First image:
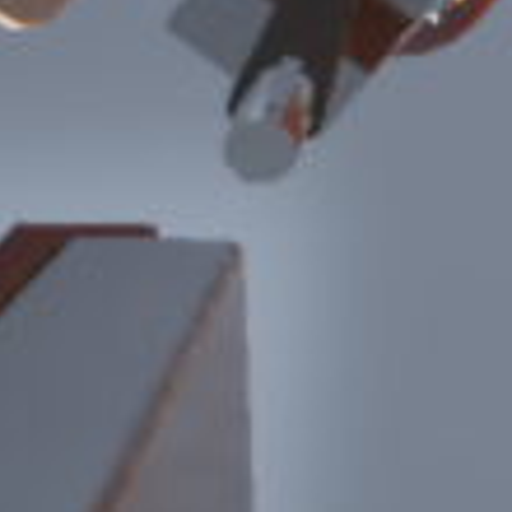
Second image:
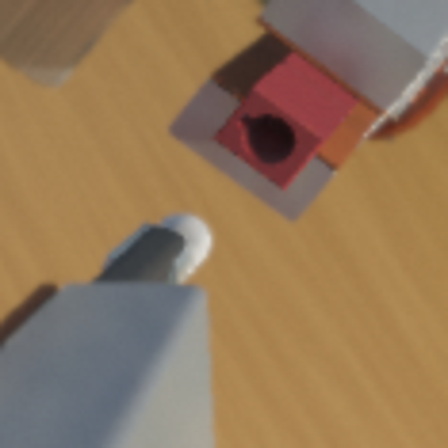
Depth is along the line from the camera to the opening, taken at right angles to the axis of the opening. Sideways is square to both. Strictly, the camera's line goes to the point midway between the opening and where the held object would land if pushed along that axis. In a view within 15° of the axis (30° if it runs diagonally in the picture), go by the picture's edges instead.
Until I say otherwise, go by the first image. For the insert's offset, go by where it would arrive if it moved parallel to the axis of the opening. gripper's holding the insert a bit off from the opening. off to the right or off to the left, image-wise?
to the right
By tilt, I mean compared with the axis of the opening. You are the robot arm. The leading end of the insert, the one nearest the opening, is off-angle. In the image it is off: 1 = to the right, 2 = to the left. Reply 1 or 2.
1
